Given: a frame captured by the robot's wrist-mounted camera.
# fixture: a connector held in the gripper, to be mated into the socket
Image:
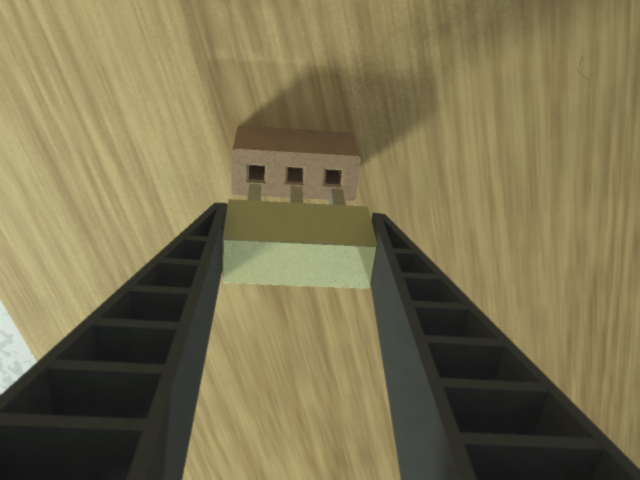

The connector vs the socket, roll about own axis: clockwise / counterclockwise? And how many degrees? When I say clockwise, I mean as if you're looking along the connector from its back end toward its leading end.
Clockwise, 0.5°

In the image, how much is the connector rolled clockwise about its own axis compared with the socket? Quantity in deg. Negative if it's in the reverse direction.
0.5
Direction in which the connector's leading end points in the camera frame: [-0.05, -0.54, 0.84]
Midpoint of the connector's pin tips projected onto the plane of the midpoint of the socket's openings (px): (295, 175)

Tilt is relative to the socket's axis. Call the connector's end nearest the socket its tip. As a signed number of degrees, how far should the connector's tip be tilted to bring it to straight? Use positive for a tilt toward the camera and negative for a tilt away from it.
-2.4°

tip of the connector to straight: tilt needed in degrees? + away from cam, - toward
+2.4°
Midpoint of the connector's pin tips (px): (295, 191)
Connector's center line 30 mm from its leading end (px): (298, 247)
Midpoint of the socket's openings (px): (295, 175)
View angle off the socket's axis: 24.1°

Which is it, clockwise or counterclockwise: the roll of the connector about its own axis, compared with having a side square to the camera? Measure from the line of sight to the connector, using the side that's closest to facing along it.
Clockwise
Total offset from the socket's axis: 0.1 mm
